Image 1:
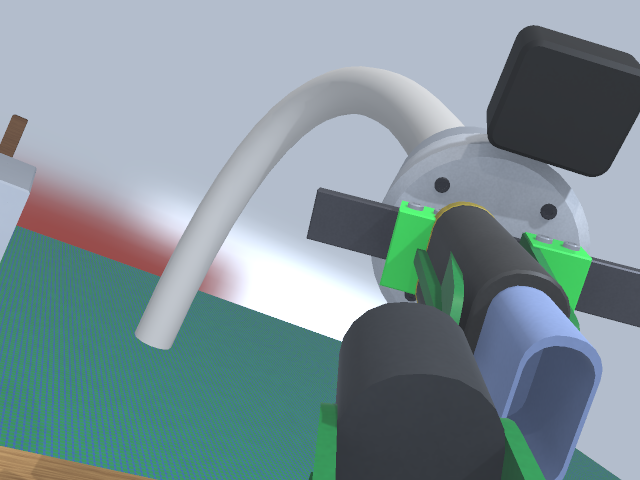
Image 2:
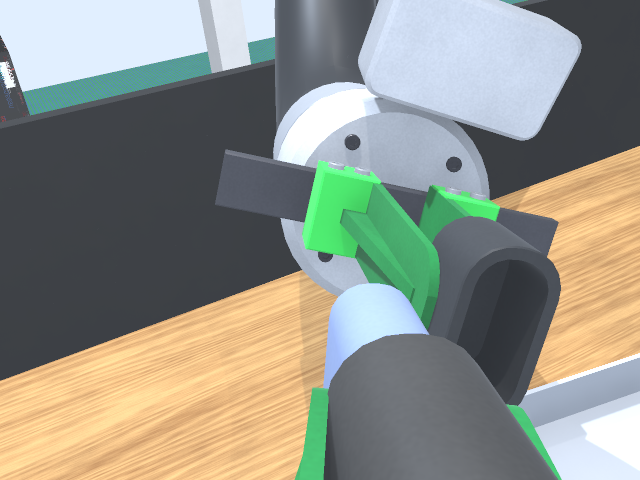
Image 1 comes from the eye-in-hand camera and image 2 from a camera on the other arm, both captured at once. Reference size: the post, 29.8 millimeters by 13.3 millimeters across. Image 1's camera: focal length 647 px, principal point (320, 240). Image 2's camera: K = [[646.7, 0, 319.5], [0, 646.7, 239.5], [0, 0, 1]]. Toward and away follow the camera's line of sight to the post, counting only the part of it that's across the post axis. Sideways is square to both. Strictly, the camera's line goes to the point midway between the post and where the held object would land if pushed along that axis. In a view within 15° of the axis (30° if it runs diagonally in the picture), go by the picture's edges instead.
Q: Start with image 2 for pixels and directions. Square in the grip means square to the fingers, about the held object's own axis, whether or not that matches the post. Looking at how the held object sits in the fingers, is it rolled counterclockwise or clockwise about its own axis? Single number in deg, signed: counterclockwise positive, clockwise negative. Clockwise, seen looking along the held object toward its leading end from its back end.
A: 1
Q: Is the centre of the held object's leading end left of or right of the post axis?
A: Right
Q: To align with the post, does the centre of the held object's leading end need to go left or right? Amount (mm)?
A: Left, 22 mm
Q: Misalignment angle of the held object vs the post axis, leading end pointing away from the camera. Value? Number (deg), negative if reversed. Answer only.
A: 0
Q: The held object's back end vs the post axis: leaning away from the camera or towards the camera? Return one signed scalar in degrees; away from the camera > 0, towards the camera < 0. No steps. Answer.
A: 0
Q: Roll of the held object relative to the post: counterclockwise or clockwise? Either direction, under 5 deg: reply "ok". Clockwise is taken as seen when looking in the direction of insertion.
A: Counterclockwise
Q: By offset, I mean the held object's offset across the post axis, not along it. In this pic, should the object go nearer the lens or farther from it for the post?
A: Nearer
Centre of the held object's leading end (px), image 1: (398, 414)
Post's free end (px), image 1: (543, 419)
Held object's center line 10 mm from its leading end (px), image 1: (404, 454)
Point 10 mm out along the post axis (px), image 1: (562, 454)
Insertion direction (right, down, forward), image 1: [0.04, -0.25, 0.97]
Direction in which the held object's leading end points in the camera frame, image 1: [0.05, -0.26, 0.96]
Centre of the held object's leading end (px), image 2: (495, 339)
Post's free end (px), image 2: (365, 371)
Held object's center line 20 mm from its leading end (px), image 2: (462, 299)
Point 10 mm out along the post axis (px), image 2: (356, 343)
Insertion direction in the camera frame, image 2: [0.09, 0.28, -0.95]
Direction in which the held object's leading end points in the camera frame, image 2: [0.09, 0.27, -0.96]
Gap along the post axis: 11 mm
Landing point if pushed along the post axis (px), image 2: (519, 368)
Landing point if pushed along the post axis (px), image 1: (393, 379)
